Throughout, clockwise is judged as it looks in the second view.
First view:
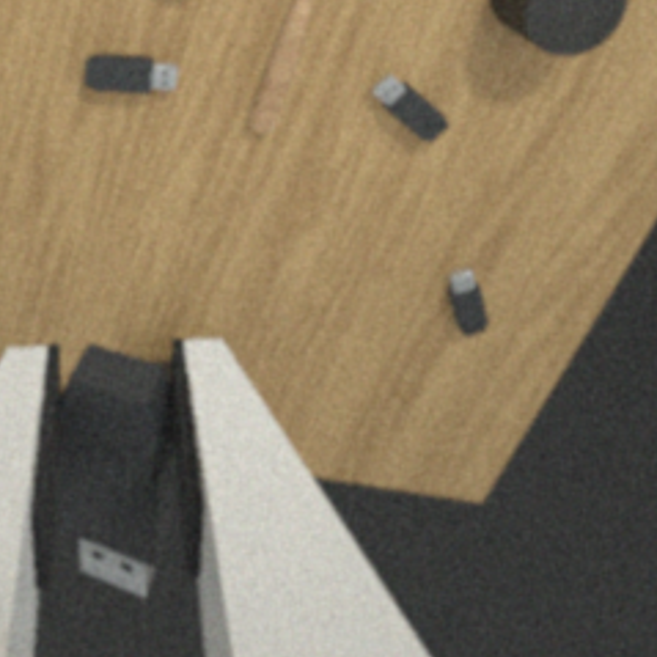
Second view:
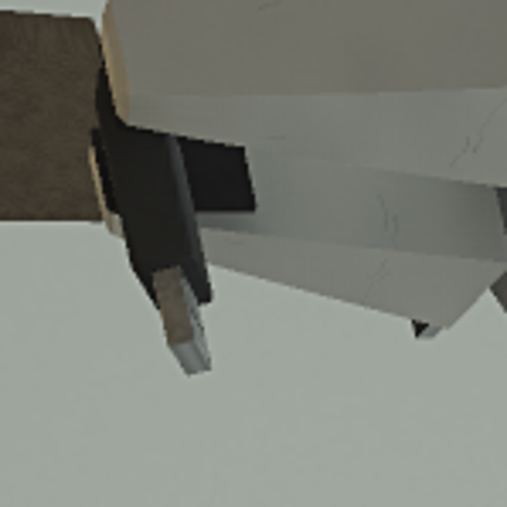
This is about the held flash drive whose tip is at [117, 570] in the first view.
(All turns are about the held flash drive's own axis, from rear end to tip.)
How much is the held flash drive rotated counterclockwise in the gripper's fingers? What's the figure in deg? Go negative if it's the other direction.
24
